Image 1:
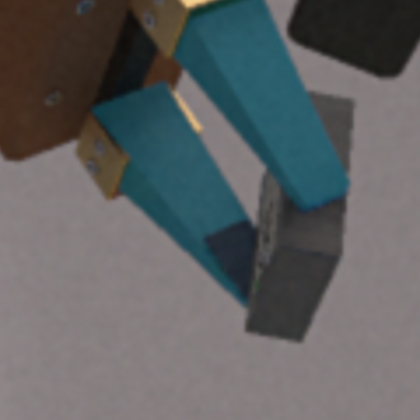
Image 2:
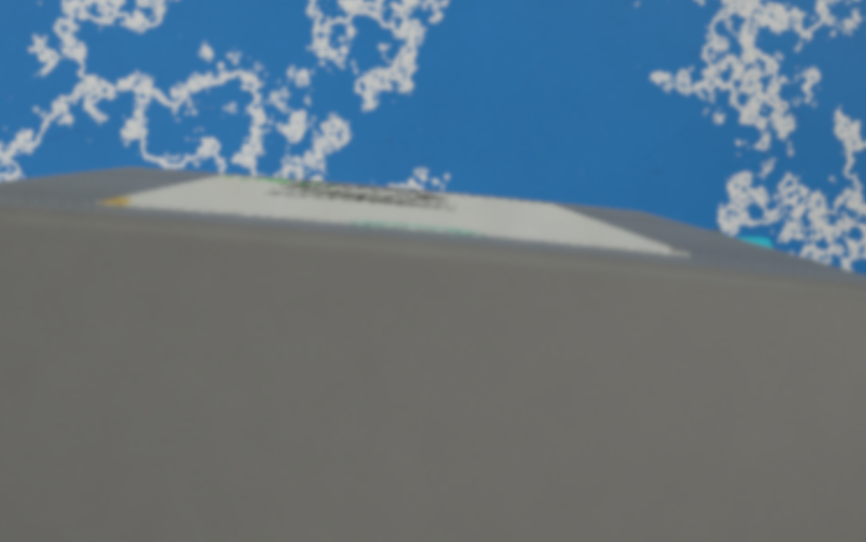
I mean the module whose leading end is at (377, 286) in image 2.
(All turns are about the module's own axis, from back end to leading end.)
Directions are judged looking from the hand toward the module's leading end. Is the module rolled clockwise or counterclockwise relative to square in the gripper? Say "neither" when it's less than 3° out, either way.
clockwise
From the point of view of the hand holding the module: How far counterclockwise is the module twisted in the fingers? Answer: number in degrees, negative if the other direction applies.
-5
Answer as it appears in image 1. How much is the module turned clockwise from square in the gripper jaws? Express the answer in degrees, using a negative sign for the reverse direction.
-5
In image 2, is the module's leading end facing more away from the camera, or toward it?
away
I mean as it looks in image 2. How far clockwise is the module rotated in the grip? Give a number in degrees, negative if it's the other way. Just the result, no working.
5
